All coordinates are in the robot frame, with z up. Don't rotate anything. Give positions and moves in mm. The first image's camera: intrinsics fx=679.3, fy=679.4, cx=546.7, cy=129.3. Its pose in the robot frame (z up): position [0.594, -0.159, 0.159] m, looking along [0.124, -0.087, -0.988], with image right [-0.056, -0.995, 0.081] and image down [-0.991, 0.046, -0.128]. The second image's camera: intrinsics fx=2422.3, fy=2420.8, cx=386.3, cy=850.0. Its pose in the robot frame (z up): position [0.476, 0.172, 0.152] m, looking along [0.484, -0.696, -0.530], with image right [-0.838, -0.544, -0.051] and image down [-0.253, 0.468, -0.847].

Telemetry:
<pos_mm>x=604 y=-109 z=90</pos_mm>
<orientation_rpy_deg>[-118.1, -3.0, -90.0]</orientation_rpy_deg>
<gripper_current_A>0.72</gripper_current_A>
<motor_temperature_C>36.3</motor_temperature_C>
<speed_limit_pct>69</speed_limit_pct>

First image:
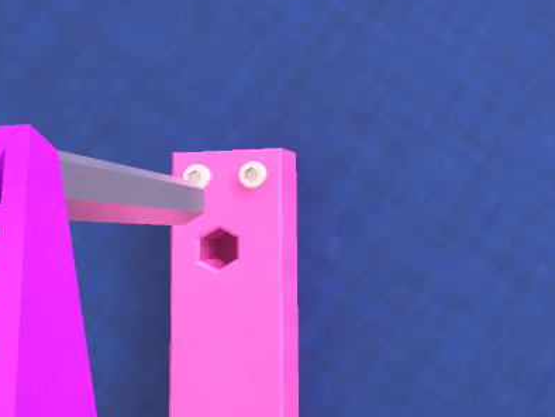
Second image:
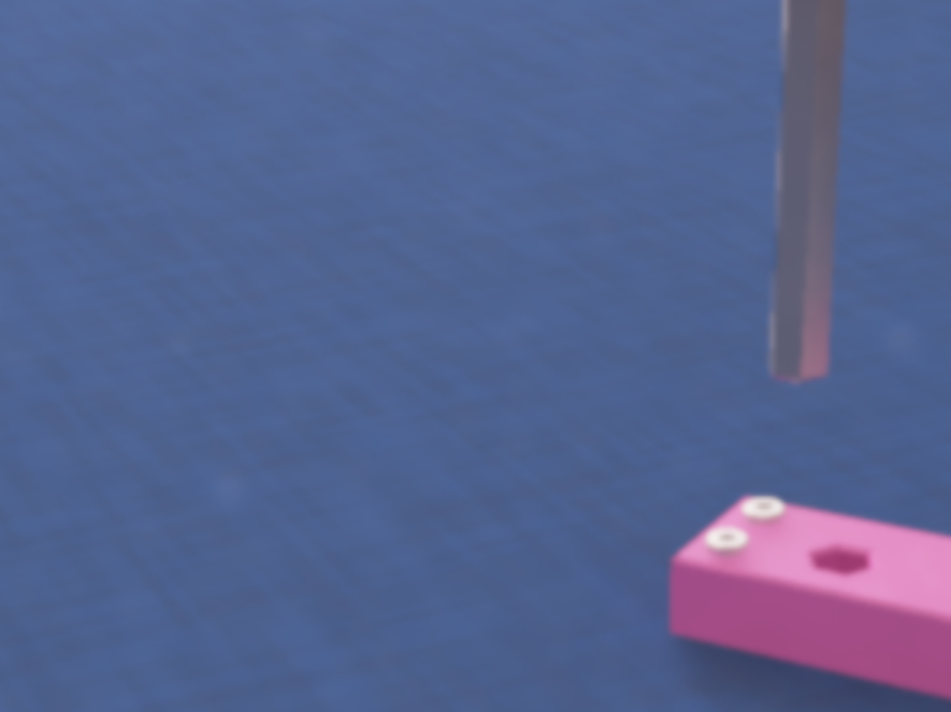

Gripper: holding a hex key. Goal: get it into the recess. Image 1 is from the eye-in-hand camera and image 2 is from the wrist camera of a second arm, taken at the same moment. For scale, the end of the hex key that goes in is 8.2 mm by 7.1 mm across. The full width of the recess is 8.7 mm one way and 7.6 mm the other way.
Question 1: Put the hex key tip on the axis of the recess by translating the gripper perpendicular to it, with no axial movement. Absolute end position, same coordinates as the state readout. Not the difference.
x=595 y=-106 z=90
